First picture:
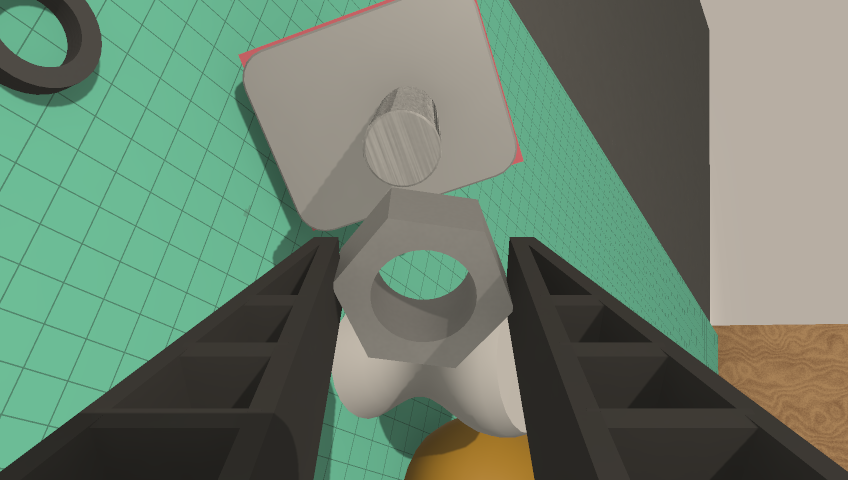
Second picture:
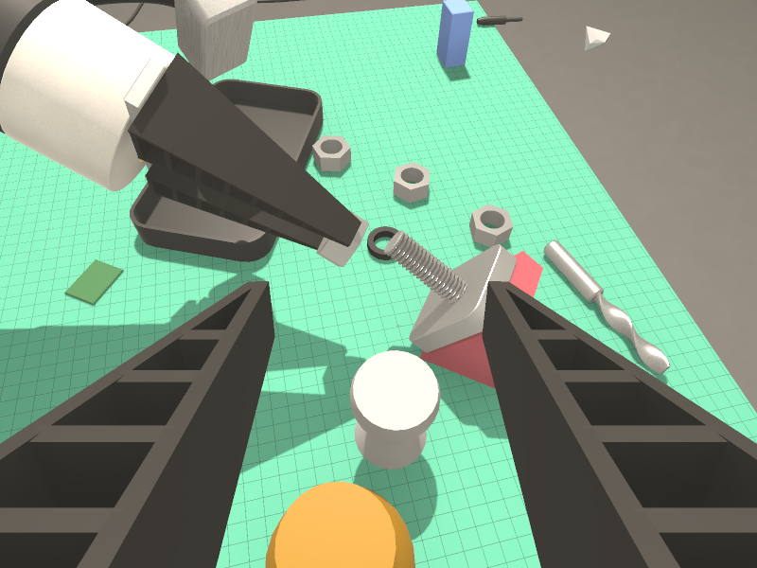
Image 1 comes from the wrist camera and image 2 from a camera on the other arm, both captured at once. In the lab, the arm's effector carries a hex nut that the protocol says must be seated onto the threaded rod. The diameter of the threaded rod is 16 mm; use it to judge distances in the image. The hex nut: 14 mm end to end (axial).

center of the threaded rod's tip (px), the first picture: (402, 149)
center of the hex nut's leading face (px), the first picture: (423, 258)
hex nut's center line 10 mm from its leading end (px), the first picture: (423, 286)
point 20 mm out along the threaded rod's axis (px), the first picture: (398, 173)
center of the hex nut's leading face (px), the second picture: (353, 245)
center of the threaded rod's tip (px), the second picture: (392, 241)
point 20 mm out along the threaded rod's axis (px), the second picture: (363, 217)
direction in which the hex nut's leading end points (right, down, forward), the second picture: [0.83, 0.50, 0.25]
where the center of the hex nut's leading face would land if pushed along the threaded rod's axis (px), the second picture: (378, 264)
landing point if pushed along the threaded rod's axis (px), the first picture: (423, 229)
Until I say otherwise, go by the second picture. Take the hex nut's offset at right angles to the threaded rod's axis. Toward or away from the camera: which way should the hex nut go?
Away from the camera
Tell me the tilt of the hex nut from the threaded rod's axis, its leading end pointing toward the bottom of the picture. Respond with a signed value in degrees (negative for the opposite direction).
-5.6
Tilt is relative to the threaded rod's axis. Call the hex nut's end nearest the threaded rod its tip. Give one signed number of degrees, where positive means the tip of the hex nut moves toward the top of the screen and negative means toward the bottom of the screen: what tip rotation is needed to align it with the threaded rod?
-5.6
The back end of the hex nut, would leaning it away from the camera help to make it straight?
Yes
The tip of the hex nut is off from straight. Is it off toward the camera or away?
away
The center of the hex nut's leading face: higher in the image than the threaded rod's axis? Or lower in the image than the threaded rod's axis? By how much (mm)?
14.4 mm lower
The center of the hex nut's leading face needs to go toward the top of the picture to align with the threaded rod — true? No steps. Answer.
yes
